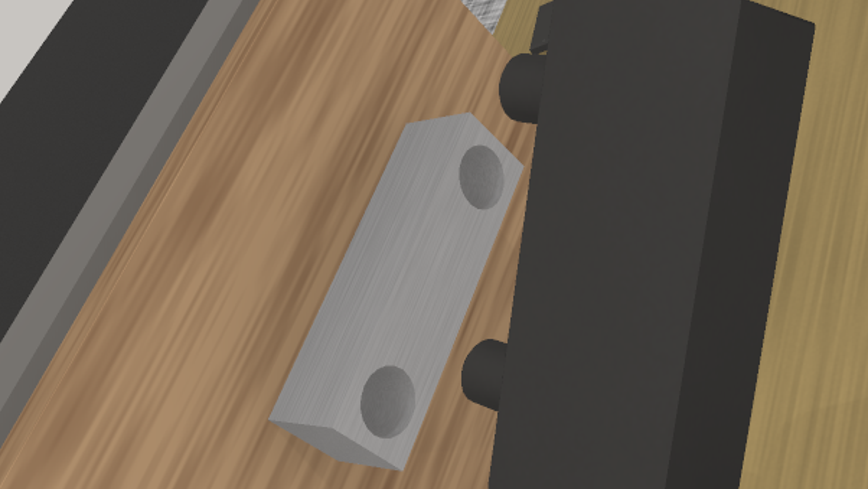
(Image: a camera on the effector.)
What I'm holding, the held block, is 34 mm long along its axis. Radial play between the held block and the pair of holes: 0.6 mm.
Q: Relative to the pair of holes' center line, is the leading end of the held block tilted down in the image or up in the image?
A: Up
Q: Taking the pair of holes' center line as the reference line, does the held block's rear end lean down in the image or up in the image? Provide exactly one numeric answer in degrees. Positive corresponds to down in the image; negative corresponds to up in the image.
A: 13
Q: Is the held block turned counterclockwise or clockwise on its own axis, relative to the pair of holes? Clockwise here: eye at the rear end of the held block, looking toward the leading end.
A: Counterclockwise
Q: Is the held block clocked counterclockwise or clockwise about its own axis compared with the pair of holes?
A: Counterclockwise
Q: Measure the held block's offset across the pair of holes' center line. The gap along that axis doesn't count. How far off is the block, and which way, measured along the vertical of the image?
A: 6.7 mm toward the top
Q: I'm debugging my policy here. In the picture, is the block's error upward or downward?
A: Upward
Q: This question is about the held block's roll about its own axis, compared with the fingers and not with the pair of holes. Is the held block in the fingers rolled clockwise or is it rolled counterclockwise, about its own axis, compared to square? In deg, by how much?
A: 0°
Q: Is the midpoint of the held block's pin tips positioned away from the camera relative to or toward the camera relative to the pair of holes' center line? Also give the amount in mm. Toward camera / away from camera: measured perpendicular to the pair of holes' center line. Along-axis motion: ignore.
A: Toward, 4.0 mm
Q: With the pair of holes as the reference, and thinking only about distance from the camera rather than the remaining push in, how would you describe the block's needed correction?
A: Further from the camera
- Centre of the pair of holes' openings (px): (437, 283)
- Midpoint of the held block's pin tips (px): (499, 230)
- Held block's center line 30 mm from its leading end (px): (702, 278)
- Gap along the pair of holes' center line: 15.9 mm
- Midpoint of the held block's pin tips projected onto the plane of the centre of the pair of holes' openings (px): (414, 236)
